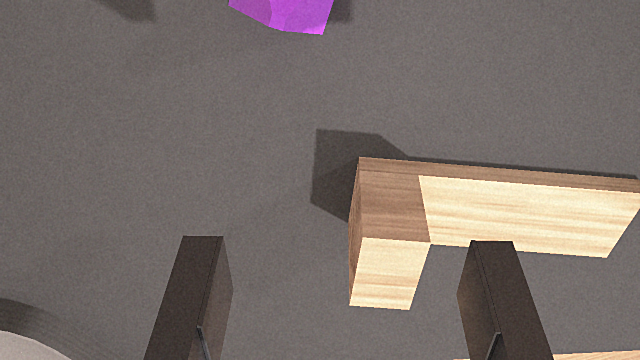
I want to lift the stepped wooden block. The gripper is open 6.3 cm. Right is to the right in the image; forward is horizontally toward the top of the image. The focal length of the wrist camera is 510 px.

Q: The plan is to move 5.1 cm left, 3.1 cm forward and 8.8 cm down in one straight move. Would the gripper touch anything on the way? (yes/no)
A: yes
